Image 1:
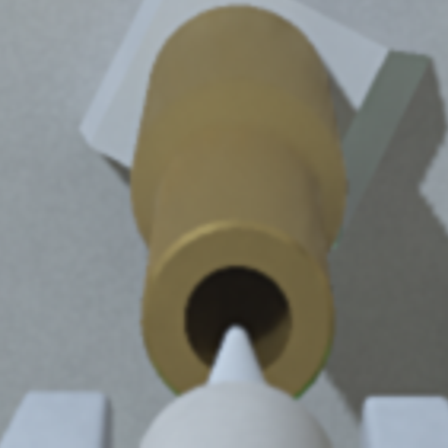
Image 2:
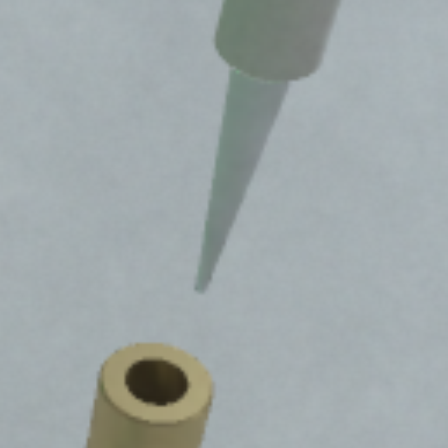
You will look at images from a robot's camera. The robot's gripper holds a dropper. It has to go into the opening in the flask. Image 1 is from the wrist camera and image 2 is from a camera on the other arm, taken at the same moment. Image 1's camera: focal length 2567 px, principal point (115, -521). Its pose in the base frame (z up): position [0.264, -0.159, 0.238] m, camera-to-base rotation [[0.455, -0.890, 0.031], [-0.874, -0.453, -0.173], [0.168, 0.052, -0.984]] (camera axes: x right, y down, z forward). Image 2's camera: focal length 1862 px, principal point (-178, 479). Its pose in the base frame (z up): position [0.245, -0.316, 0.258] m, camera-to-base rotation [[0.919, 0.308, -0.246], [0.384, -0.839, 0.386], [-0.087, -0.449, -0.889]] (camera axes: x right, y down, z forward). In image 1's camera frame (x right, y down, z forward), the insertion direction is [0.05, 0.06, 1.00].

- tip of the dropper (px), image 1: (236, 338)
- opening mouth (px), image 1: (237, 321)
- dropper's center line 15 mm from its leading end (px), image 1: (236, 406)
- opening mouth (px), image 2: (156, 381)
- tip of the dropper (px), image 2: (200, 289)
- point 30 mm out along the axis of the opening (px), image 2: (203, 163)
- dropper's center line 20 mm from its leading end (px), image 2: (244, 133)
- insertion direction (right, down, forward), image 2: [-0.01, 0.64, 0.77]
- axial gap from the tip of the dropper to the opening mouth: 13.4 mm
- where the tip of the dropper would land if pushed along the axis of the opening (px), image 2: (179, 380)
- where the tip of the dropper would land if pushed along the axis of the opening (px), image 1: (236, 279)
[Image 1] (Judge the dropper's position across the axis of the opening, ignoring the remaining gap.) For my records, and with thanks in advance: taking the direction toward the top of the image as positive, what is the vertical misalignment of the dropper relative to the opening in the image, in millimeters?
+2.5 mm
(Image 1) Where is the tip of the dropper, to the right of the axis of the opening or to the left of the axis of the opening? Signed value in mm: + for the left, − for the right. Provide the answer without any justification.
0.0
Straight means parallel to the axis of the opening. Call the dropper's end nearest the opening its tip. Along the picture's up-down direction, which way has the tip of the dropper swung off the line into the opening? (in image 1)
Downward
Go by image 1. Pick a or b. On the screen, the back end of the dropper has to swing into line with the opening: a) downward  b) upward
a
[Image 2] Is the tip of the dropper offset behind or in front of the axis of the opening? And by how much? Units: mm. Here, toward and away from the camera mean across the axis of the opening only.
behind, 0.9 mm
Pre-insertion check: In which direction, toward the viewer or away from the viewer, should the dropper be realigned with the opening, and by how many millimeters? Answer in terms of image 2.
Toward the viewer, 0.9 mm
